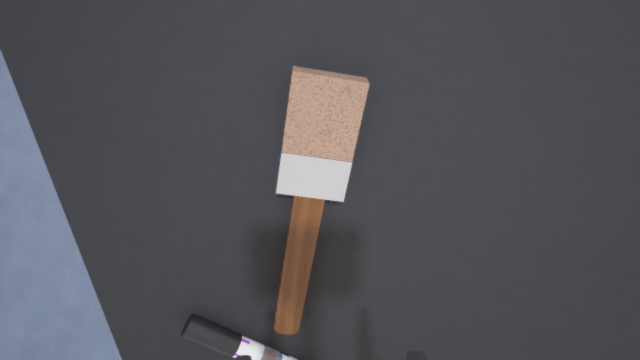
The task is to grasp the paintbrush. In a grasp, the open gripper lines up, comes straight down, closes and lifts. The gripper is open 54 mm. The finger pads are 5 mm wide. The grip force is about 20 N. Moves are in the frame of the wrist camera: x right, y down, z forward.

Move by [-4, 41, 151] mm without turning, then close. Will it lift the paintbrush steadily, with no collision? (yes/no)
no
